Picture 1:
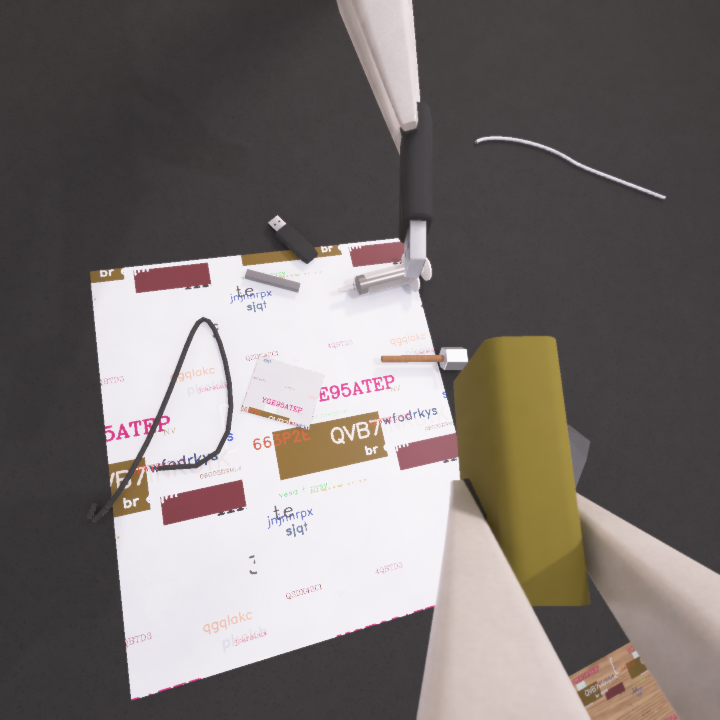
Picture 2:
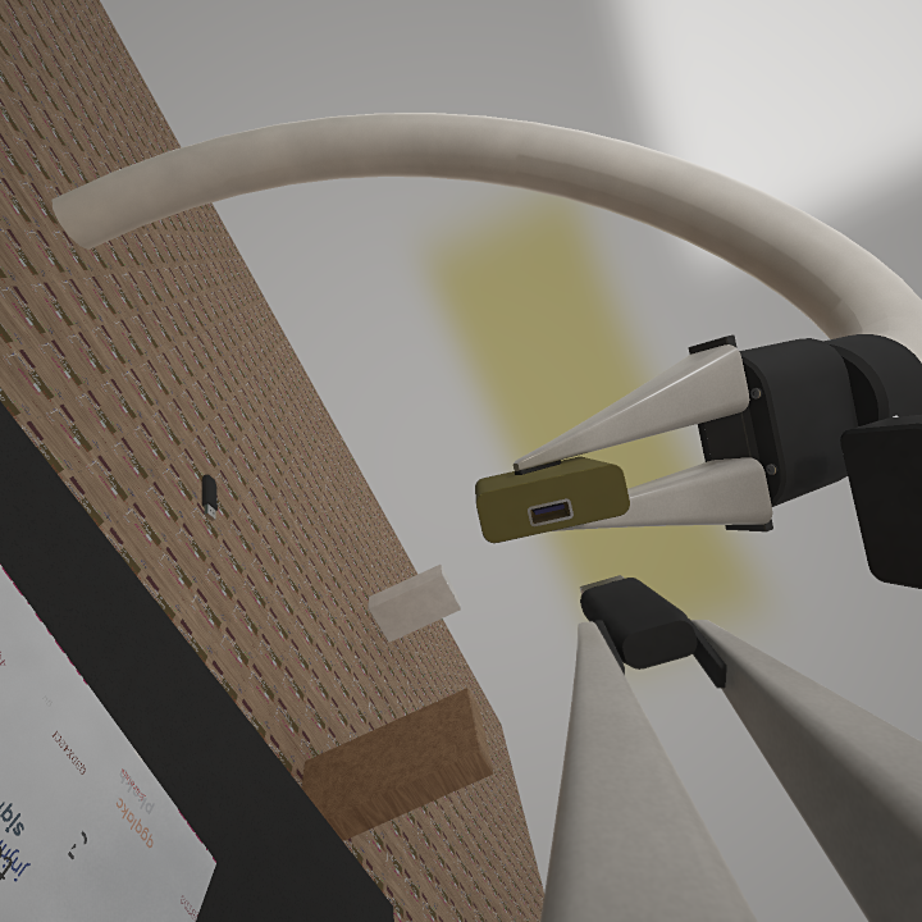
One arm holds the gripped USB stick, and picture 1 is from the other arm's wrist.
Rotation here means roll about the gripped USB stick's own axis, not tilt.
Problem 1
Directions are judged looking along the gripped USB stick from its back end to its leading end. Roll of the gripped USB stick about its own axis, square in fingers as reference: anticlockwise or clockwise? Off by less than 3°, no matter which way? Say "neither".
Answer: Anticlockwise
